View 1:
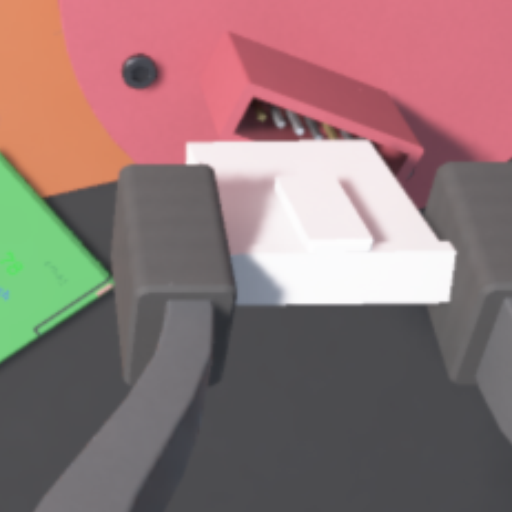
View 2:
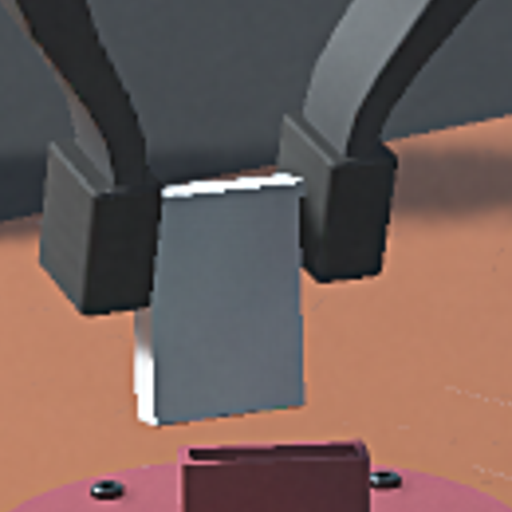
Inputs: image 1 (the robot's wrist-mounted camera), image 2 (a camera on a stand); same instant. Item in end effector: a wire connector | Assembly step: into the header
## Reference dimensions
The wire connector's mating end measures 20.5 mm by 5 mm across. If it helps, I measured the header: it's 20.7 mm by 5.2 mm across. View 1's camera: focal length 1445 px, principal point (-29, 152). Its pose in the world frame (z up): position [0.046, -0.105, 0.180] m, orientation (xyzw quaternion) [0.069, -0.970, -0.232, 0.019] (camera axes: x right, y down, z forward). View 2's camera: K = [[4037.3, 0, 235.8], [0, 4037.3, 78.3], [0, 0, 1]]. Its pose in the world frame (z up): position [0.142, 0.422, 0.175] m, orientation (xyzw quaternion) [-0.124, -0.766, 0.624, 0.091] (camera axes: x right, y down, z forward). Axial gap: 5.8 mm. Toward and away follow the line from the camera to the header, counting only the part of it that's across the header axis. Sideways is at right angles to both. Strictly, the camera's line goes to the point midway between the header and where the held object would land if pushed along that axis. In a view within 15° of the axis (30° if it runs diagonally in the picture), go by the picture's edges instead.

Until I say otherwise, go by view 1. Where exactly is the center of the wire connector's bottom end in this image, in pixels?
(275, 160)
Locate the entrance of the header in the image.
(321, 144)
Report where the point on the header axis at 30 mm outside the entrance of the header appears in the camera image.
(388, 278)
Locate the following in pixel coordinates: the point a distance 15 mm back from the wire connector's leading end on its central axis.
(306, 218)
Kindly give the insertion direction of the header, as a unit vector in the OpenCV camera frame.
[0.00, -0.45, 0.89]
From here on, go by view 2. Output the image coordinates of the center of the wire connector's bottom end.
(221, 413)
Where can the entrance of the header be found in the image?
(272, 452)
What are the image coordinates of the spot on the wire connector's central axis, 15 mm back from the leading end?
(217, 293)
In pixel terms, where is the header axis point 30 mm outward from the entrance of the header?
(269, 217)
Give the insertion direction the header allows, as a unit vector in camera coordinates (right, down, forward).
[0.02, 0.98, 0.20]
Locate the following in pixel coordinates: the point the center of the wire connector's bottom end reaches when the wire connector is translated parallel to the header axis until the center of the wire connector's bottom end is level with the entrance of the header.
(222, 458)
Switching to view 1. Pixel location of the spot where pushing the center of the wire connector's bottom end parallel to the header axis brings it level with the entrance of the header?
(266, 138)
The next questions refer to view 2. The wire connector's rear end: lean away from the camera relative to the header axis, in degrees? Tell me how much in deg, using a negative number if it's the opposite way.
3.6
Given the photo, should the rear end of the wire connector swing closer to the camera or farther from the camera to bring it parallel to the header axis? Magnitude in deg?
3.6° closer
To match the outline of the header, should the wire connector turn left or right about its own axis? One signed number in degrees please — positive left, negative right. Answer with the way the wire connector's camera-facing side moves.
22.1
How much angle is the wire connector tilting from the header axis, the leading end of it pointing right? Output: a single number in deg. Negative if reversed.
0.9
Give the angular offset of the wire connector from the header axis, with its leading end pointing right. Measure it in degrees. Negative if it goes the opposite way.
0.9
